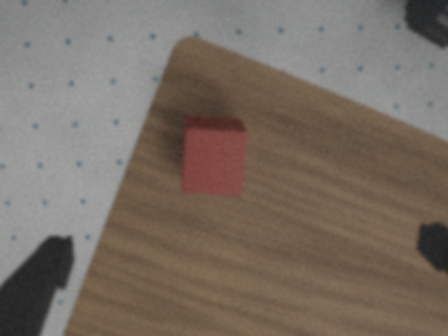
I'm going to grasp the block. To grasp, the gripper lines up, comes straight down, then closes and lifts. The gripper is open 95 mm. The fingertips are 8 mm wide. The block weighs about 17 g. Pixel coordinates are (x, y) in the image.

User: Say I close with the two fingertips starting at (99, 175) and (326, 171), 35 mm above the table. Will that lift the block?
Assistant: No.
